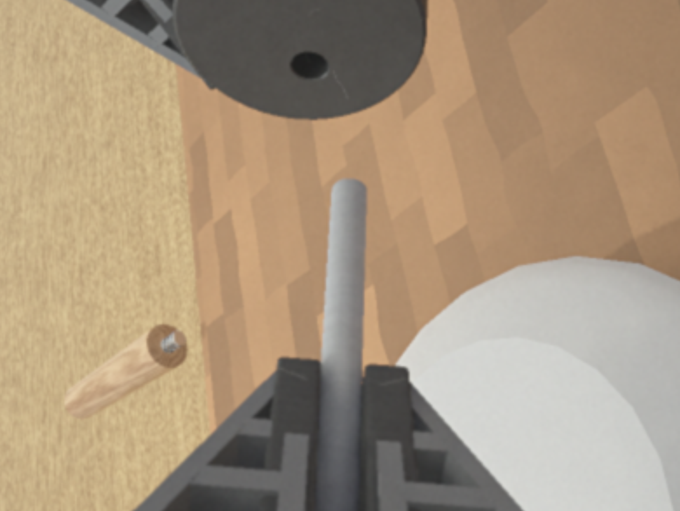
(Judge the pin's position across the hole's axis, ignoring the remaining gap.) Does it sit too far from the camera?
Yes.

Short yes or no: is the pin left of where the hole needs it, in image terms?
No

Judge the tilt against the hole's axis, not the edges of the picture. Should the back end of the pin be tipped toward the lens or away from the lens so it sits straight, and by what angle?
Away from the lens, 10.0°

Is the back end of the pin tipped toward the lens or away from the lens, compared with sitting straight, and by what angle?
Toward the lens, 10.0°
